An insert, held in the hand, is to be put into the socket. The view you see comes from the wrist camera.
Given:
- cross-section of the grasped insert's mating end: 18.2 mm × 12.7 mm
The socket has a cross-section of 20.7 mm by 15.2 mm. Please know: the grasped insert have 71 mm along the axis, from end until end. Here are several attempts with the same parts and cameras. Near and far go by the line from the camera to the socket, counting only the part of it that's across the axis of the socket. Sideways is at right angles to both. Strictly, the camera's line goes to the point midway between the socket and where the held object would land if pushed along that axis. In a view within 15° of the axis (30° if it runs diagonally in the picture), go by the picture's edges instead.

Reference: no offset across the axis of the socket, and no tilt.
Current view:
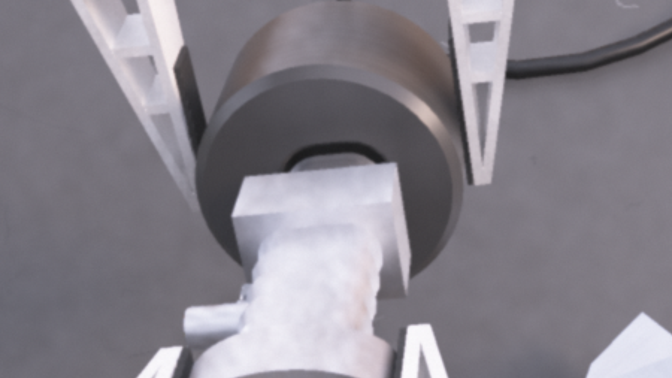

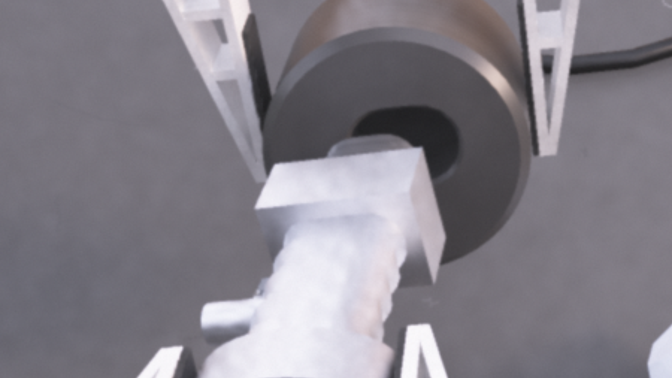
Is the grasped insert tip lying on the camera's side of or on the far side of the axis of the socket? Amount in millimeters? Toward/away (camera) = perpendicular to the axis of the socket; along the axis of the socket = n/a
far side, 3.1 mm
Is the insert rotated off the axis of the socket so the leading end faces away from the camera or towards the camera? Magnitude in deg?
towards, 7.7 degrees
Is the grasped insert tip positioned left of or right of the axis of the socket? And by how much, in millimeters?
left, 5.0 mm
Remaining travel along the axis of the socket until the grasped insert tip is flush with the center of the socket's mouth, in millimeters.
2.4 mm

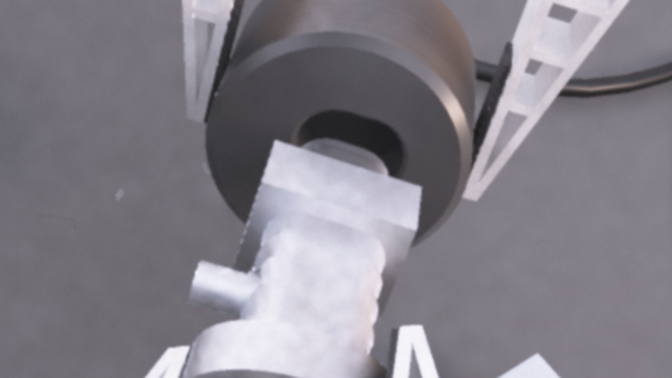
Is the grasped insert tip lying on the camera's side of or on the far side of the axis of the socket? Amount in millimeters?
far side, 1.6 mm
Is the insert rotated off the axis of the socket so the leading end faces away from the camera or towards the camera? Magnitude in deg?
0.0 degrees
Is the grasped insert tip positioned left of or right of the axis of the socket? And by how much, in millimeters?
left, 0.8 mm
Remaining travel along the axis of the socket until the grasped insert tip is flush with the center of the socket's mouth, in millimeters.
4.5 mm

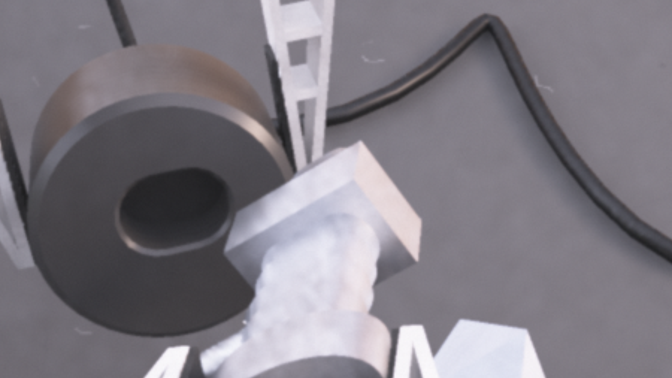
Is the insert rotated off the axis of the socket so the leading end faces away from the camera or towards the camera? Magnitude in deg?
towards, 2.0 degrees
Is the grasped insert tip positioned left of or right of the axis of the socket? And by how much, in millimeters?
right, 30.1 mm
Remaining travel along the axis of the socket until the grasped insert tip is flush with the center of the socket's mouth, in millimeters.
9.5 mm

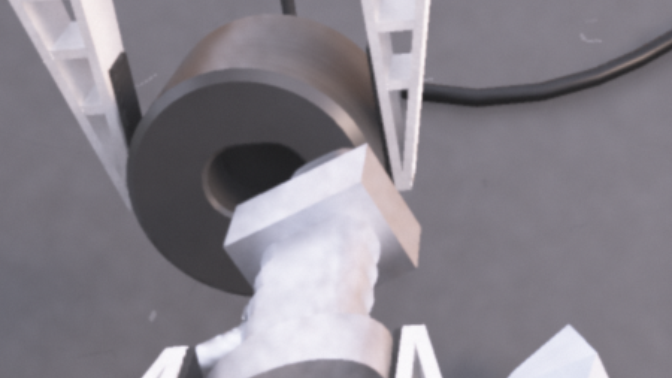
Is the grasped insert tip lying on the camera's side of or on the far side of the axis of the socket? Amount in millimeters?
camera's side, 12.1 mm
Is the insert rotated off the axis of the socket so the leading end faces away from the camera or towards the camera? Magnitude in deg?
towards, 1.6 degrees
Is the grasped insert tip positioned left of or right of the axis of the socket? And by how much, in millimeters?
right, 13.9 mm
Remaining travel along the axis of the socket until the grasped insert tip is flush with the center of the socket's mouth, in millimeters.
11.6 mm

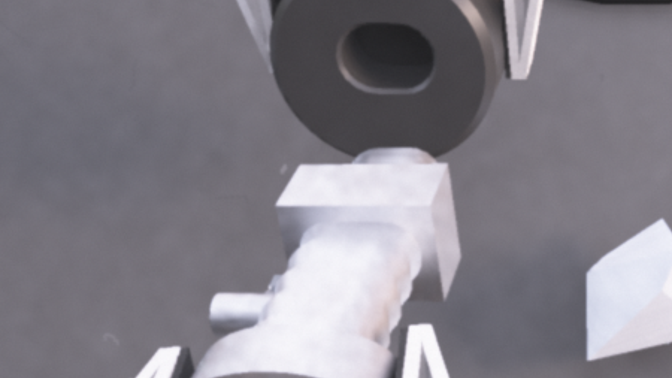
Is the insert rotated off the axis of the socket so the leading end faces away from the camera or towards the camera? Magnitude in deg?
0.0 degrees
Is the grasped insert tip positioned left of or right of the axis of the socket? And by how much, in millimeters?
right, 13.1 mm
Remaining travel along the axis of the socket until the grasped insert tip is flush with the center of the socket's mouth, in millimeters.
45.2 mm

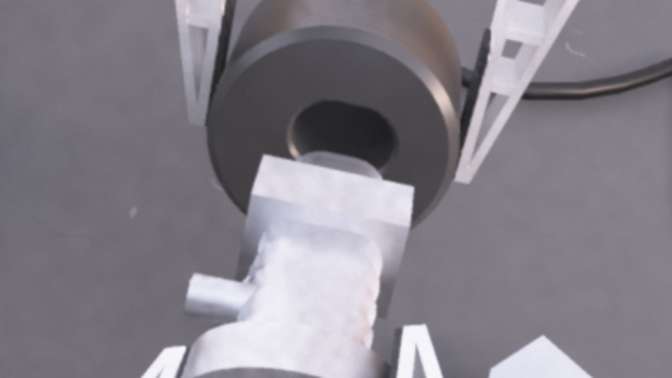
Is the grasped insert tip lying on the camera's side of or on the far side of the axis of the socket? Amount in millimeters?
camera's side, 0.7 mm
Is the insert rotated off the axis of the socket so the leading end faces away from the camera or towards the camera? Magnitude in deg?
0.0 degrees
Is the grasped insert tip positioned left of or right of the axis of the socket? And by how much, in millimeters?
right, 0.4 mm
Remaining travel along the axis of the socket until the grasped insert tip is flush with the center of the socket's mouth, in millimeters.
18.6 mm

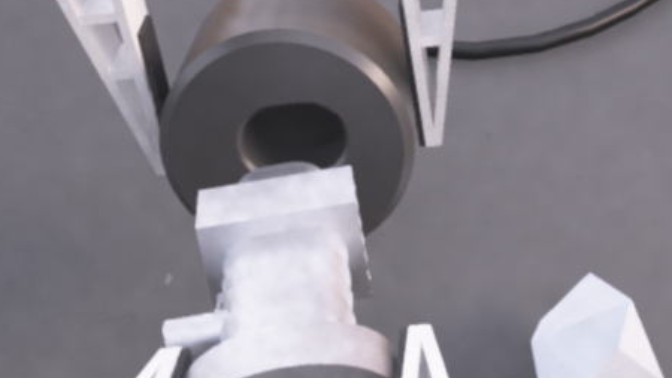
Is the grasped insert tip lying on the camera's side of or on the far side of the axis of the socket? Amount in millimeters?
far side, 2.5 mm
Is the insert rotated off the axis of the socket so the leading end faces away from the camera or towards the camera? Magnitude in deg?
away, 3.0 degrees
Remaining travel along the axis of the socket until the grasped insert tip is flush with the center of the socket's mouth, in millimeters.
16.4 mm
